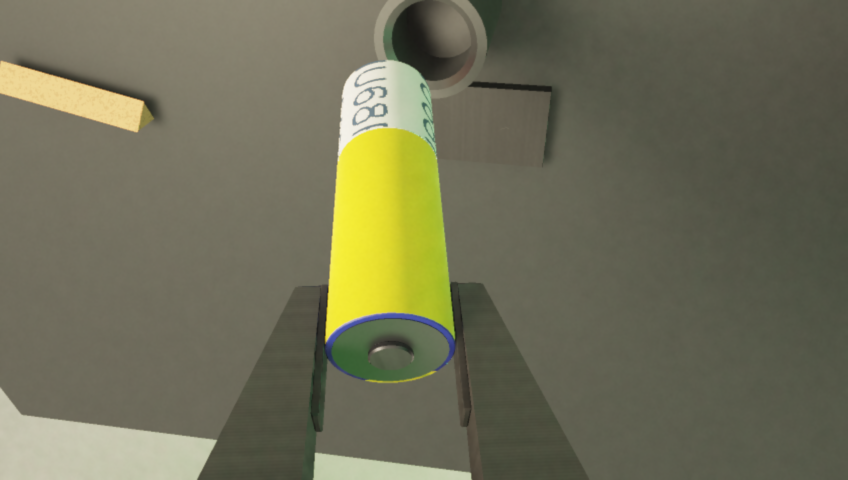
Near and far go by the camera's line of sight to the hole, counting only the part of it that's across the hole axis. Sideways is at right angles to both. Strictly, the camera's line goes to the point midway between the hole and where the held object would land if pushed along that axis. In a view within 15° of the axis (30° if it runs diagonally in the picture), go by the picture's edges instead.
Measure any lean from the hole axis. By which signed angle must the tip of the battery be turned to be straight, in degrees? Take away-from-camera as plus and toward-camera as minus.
+2°
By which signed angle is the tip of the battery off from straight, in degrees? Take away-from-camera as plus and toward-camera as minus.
-2°
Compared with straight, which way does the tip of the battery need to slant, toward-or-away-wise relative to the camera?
Away from the camera
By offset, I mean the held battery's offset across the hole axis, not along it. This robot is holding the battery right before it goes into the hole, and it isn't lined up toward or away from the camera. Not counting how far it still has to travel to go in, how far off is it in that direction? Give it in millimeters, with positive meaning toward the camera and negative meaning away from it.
-4.7 mm
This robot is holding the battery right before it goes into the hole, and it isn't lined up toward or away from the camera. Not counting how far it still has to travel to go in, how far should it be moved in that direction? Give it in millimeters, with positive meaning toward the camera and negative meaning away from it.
+4.7 mm
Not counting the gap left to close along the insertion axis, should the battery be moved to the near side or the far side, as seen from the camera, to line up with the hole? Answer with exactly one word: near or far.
near
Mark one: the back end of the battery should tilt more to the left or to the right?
left
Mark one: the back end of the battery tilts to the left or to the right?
right
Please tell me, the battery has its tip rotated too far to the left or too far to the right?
Too far to the left.
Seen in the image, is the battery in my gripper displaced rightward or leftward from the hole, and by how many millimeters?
Leftward, 2.3 mm
